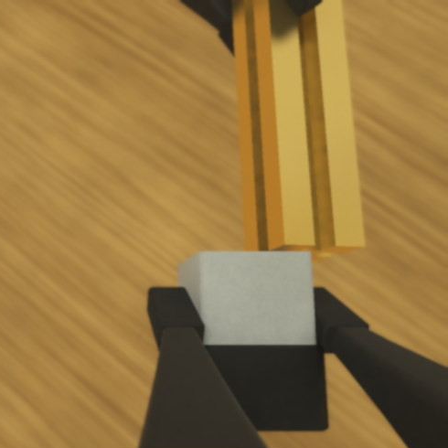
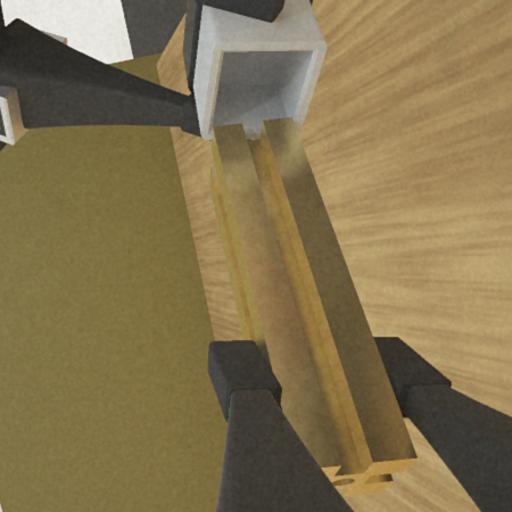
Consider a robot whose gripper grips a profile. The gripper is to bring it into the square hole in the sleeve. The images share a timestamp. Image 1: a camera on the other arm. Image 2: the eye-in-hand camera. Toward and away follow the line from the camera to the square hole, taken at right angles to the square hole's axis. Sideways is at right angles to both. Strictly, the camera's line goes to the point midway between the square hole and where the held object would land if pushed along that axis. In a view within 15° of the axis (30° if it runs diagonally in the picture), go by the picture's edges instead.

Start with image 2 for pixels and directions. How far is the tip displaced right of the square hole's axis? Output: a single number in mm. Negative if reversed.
-6.1

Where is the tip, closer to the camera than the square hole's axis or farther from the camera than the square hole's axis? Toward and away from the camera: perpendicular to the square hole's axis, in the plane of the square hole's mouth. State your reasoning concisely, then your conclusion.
Image 2: tip at (248, 153), square hole at (259, 94)
Image 1: tip at (300, 254), square hole at (237, 259)
Let g be the gap along the axis, d the offset away from image 2's camera, and s the offset to the right in image 2
s ≈ -6.1 mm
In image 2 it looks 12.9 mm out along the axis: 0.59 g + 0.8 d + 0.03 s = 12.9
In image 1 it looks 0.7 mm out along the axis: 0.99 g - 0.09 d - 0.1 s = 0.7
Solving: g = 1.5 mm, d = 15.3 mm
Final answer: farther

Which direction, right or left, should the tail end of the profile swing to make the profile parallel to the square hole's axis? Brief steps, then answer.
Tip at (248, 153)
50 mm back along its center line: (292, 305)
If it were straight, that would be at (282, 305)
The difference has a component of 9.0 px right
At about 4.75 px/mm, that's 9.0 / 4.75 = 1.9 mm
Its tail end leans asin(1.9 / 50) = 2° that way, so its tip points left
Final answer: left

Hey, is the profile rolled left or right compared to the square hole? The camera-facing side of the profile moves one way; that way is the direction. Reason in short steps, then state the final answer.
Across its tip, its midline runs from (211, 158) to (285, 149)
Matched to the square hole, that would run from (211, 155) to (285, 152)
So it's rolled about 5° left
Final answer: left

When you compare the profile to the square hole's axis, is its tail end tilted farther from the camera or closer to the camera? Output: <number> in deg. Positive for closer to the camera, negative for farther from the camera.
-1

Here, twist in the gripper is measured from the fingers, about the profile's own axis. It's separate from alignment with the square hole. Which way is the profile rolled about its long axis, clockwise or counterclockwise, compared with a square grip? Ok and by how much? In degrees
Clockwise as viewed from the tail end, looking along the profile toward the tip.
counterclockwise, 5°
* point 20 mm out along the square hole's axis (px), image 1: (234, 183)
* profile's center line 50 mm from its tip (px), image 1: (287, 75)
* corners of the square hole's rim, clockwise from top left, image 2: (224, 54), (314, 52), (291, 130), (211, 131)
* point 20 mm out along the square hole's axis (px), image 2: (274, 148)
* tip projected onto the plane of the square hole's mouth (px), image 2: (247, 150)
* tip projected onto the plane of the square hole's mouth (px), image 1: (301, 259)
